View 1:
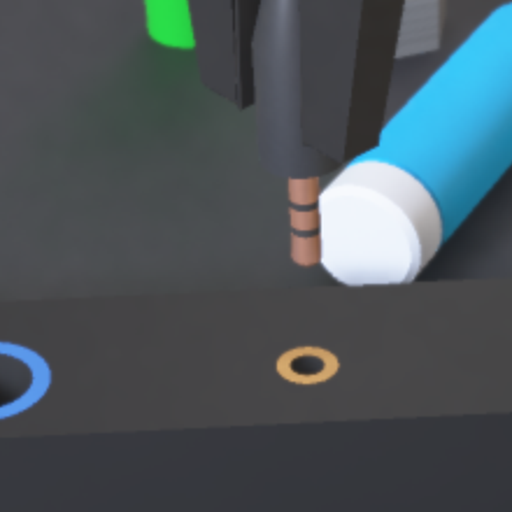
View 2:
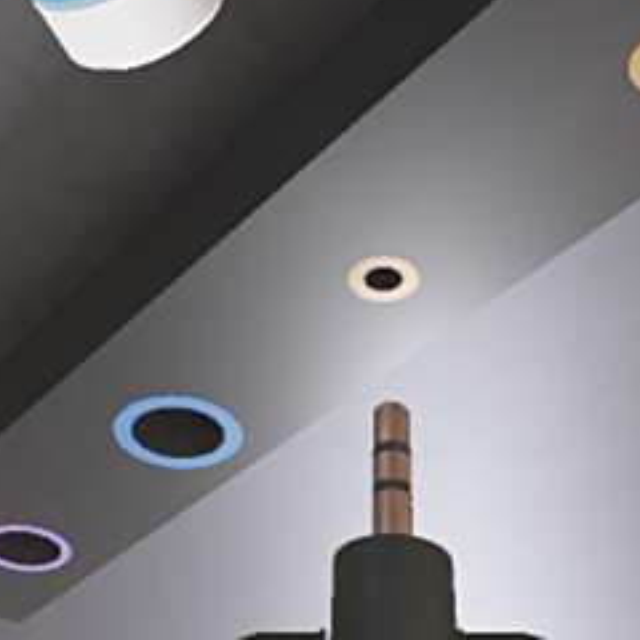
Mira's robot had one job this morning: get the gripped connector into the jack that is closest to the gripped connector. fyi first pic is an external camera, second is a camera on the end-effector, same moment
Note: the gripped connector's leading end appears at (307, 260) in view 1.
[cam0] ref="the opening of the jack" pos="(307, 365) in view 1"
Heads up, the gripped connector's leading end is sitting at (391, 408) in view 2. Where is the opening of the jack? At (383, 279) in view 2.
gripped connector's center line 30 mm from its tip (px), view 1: (296, 31)
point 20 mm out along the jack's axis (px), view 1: (304, 225)
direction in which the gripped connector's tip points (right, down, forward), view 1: [0.03, 0.84, 0.54]
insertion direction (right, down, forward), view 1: [0.01, 0.83, 0.56]
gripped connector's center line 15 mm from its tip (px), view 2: (393, 575)
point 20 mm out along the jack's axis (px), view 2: (391, 458)
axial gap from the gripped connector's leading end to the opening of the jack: 15.1 mm
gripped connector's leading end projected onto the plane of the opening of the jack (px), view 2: (385, 277)
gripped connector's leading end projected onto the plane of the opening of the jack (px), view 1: (310, 365)
